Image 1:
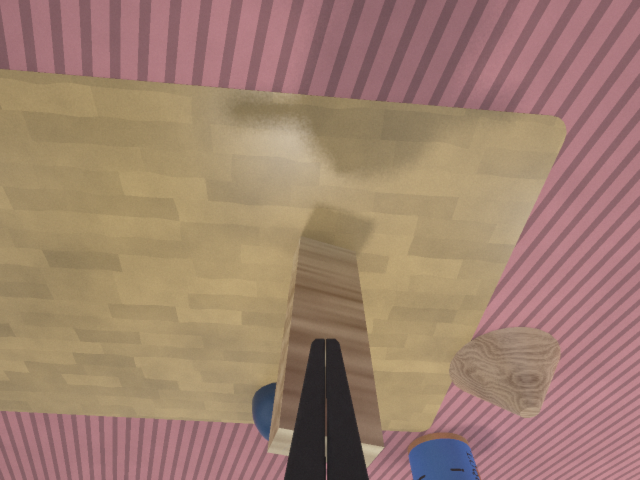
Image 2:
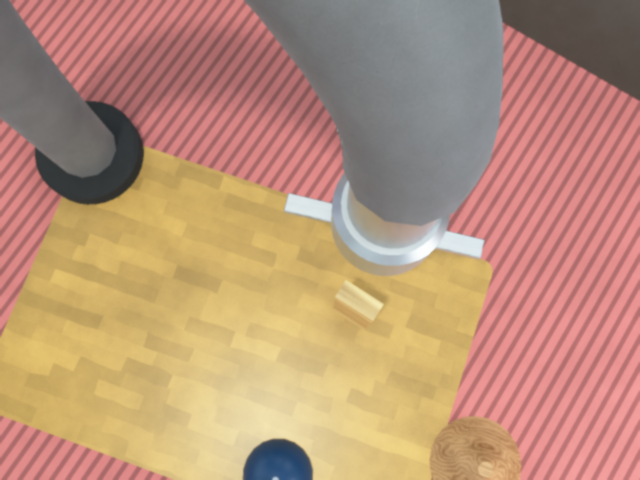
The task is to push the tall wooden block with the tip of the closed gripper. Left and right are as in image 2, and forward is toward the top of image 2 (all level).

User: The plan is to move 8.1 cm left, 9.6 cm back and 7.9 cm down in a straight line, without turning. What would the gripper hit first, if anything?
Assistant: The tall wooden block
